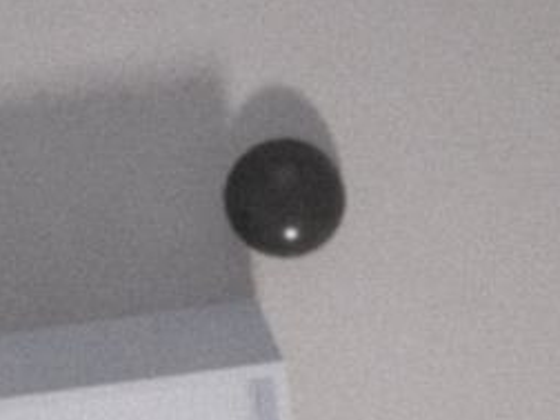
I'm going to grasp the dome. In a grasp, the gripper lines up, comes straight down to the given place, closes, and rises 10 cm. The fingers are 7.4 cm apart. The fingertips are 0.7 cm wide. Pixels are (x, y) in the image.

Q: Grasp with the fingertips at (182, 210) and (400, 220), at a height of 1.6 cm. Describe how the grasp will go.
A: It slips out of the fingers as they lift.
